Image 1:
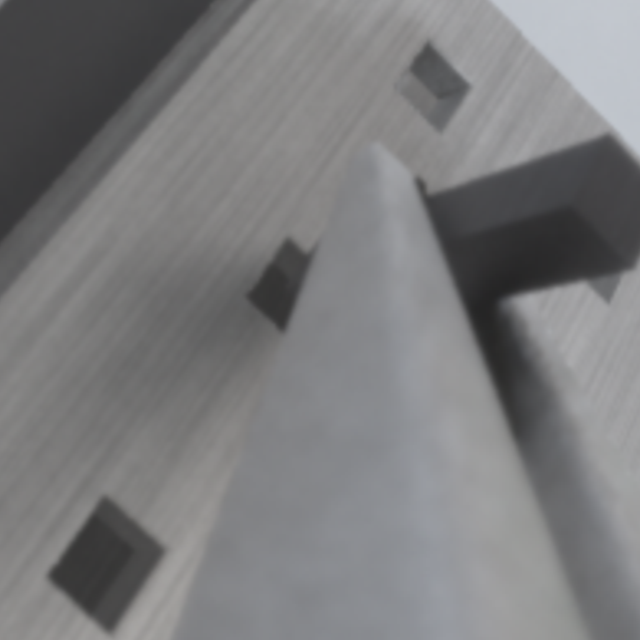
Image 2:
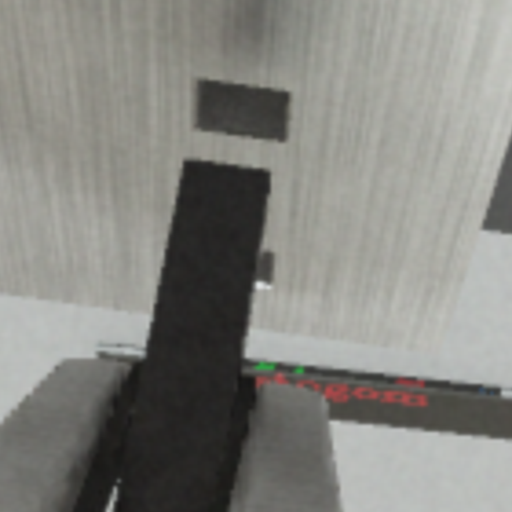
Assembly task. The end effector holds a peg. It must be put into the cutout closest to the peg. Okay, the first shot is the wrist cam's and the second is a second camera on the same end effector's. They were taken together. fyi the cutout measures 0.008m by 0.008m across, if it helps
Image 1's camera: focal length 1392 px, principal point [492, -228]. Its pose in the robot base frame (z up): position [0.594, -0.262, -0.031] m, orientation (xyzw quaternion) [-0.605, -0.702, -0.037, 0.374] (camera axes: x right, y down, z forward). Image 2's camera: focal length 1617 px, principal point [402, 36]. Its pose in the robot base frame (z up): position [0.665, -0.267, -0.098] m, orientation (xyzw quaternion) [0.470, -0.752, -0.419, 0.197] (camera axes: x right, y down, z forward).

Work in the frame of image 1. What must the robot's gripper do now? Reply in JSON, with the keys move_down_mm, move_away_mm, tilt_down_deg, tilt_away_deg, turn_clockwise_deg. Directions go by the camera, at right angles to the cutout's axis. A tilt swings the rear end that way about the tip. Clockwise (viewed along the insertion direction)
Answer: {"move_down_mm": -0.2, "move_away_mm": 0.2, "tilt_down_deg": 0, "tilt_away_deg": 0, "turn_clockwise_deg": 0}
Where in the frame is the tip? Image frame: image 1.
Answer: [328, 283]
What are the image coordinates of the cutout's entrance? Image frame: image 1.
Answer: [295, 291]
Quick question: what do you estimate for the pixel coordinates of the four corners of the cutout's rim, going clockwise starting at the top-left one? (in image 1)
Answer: [290, 236], [341, 286], [300, 348], [247, 296]
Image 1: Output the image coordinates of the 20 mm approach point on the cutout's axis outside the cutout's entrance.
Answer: [392, 263]
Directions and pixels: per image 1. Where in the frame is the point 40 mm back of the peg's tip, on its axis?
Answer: [564, 216]
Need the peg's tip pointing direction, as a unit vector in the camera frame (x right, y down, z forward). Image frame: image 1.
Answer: [-0.57, 0.40, 0.72]
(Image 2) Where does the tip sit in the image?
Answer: [227, 183]
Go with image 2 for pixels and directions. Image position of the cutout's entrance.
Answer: [241, 111]
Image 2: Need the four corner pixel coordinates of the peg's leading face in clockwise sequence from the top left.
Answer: [184, 155], [272, 168], [268, 210], [184, 198]
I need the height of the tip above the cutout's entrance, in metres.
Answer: 0.007 m
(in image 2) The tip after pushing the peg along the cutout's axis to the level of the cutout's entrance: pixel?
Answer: [241, 109]
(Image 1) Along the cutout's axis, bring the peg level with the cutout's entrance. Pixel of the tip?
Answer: [293, 293]
